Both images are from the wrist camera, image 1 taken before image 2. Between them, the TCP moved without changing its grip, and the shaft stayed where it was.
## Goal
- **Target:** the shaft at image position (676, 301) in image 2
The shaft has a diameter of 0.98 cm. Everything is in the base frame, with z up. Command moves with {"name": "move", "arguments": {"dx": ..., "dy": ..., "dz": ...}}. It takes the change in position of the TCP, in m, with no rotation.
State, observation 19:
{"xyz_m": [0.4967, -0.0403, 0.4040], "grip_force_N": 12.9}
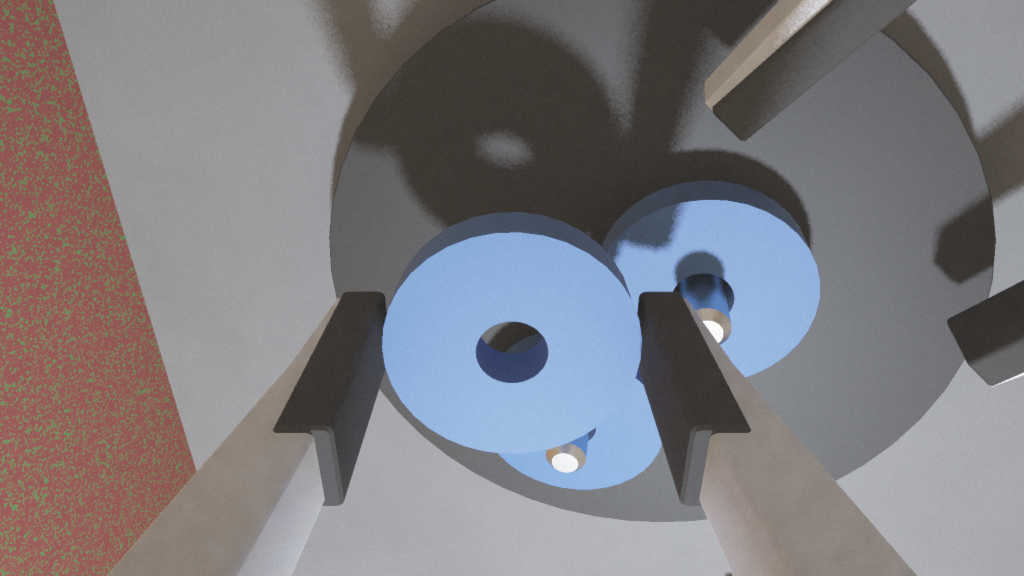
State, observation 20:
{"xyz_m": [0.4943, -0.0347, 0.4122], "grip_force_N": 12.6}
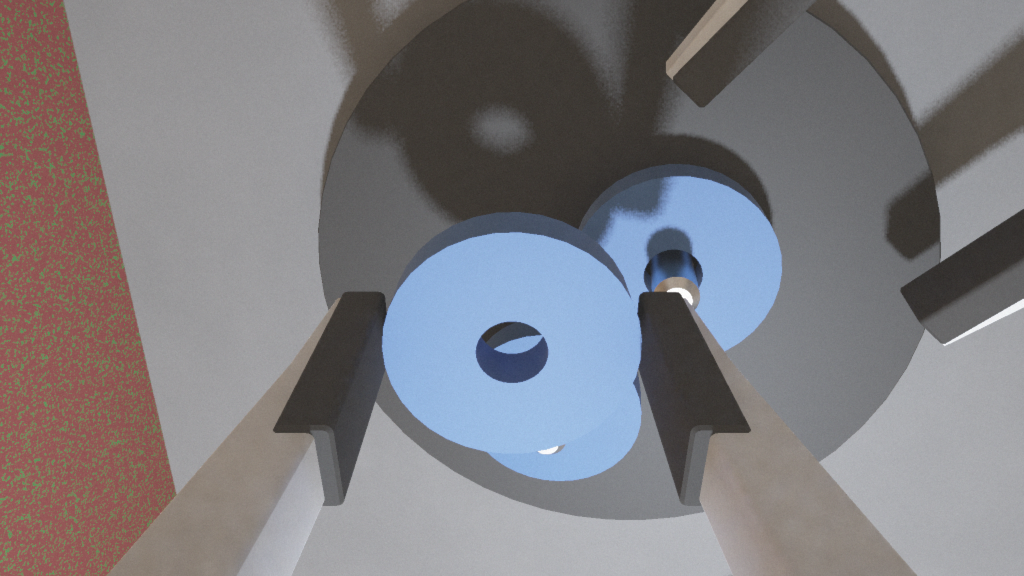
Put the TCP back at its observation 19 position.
{"name": "move", "arguments": {"dx": 0.0024, "dy": -0.0056, "dz": -0.0082}}
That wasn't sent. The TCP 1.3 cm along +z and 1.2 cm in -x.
{"name": "move", "arguments": {"dx": -0.0120, "dy": 0.0000, "dz": 0.0130}}
